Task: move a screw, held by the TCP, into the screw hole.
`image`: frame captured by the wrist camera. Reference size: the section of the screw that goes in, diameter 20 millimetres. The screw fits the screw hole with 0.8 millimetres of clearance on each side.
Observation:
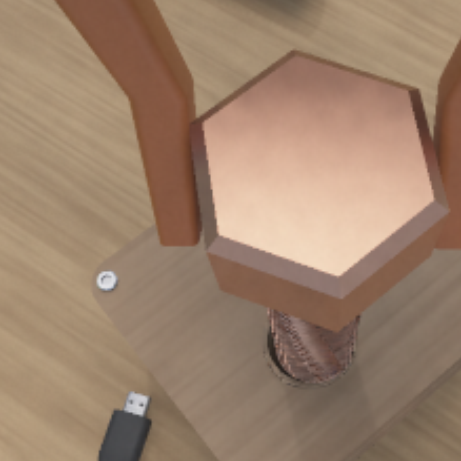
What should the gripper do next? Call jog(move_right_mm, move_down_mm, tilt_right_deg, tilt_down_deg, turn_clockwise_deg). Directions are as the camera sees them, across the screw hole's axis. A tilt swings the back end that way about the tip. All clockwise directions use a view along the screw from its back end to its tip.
jog(-1.2, -2.0, 0, 0, 0)

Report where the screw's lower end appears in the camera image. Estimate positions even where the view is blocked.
(314, 345)

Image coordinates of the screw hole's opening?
(309, 340)

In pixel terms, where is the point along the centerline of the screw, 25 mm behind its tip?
(314, 320)

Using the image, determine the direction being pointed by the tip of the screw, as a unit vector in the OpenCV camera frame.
[0.01, 0.33, 0.94]

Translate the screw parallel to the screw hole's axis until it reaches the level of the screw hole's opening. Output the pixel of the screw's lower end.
(314, 347)

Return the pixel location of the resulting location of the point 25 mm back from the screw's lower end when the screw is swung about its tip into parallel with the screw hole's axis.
(314, 320)
